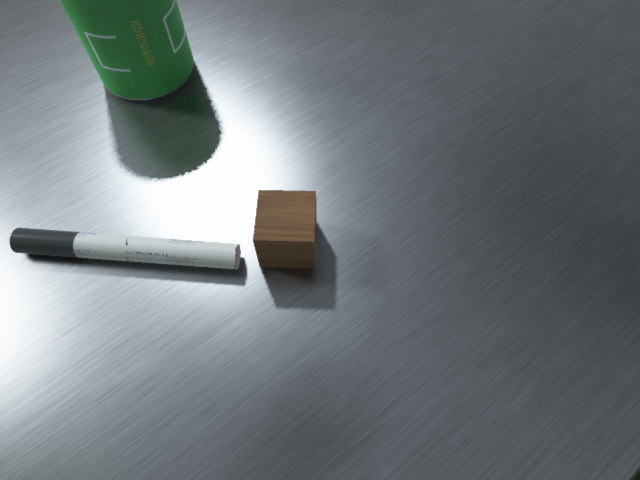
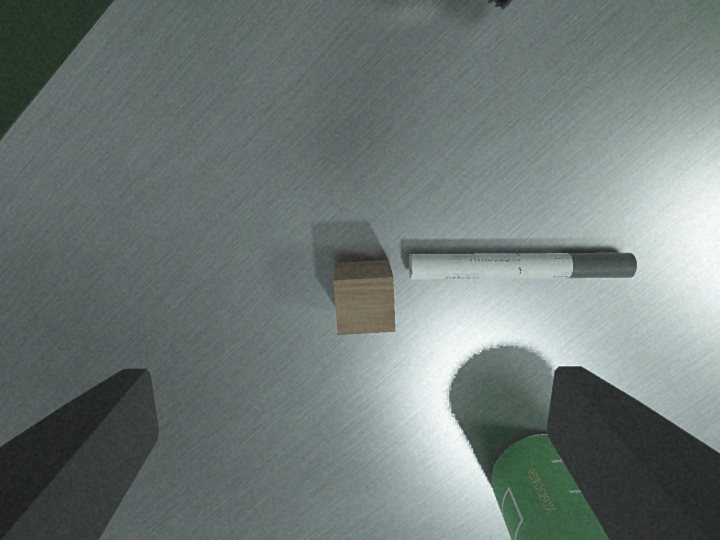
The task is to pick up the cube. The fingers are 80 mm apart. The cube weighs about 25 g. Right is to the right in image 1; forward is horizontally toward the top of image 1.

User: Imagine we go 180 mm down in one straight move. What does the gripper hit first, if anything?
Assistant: Nothing
